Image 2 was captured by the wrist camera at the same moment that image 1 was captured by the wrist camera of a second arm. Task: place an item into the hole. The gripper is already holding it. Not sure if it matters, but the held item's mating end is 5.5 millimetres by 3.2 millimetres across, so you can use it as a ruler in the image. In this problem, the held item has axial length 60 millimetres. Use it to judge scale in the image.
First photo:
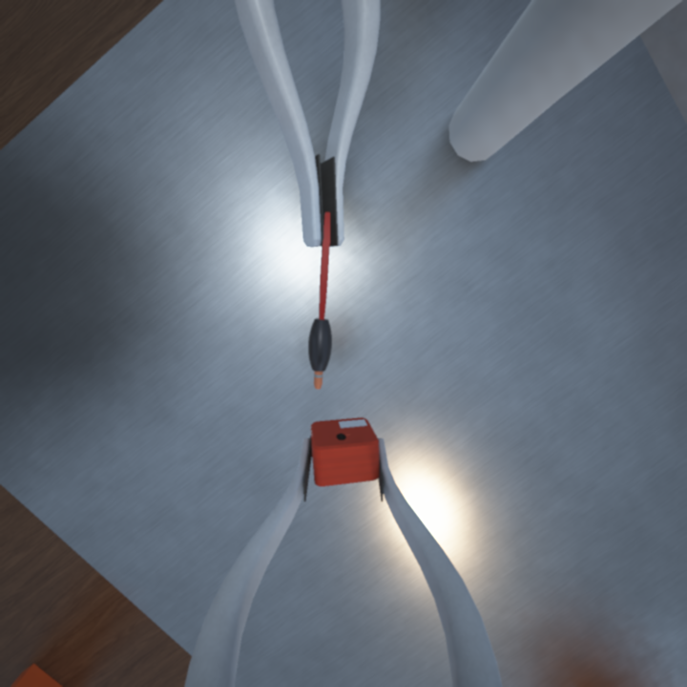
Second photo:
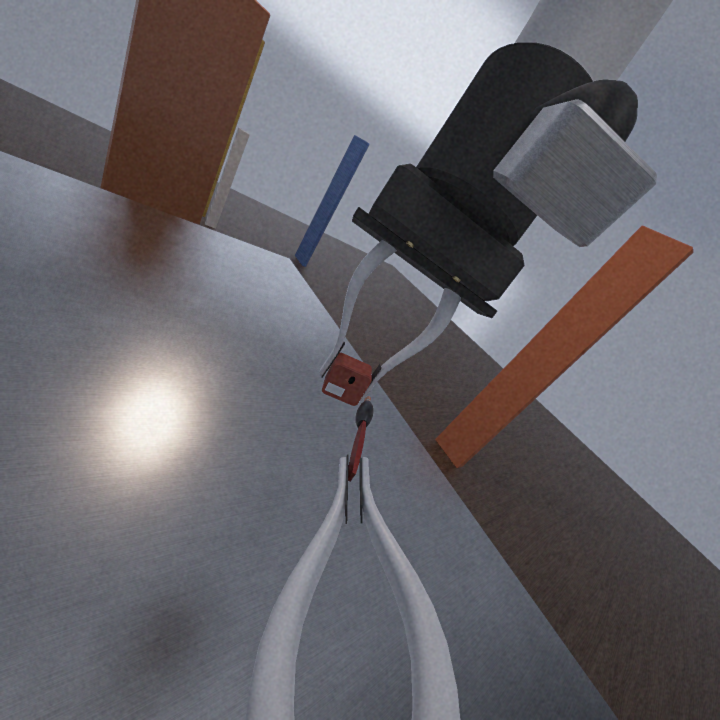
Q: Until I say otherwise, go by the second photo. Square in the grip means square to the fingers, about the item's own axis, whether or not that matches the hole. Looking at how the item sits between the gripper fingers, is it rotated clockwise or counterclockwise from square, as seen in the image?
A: Clockwise
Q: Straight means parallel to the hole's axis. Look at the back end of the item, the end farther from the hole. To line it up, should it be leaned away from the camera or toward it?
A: Away
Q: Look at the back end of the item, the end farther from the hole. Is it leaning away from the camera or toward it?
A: Toward it
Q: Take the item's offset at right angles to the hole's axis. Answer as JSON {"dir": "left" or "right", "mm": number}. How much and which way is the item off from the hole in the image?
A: {"dir": "right", "mm": 10.5}
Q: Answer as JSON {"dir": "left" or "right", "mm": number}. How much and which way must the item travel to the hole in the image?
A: {"dir": "left", "mm": 10.5}
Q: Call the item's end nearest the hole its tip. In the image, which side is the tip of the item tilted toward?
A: Right
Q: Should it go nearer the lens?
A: No
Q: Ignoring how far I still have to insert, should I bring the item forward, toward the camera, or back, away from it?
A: I should bring it back.
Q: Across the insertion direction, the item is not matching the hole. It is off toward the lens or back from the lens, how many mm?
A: Toward the lens, 2.7 mm.
